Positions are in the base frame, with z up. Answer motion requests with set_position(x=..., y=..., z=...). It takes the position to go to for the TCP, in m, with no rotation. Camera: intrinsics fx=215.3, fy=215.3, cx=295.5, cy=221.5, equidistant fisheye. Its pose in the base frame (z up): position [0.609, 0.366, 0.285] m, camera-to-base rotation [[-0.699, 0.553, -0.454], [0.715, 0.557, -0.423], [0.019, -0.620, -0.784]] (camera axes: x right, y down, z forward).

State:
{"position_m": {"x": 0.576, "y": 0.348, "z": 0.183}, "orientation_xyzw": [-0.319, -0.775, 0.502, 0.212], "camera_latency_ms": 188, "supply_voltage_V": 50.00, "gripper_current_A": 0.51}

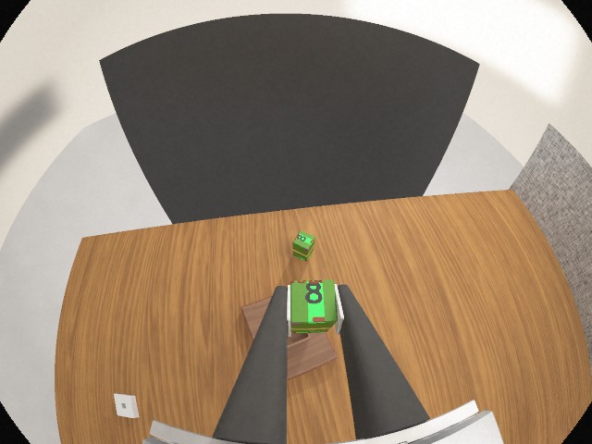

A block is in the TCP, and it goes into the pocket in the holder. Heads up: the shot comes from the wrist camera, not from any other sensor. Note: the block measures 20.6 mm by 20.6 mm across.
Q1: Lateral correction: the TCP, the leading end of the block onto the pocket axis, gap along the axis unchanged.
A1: set_position(x=0.580, y=0.339, z=0.183)
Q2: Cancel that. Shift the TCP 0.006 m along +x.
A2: set_position(x=0.582, y=0.348, z=0.183)
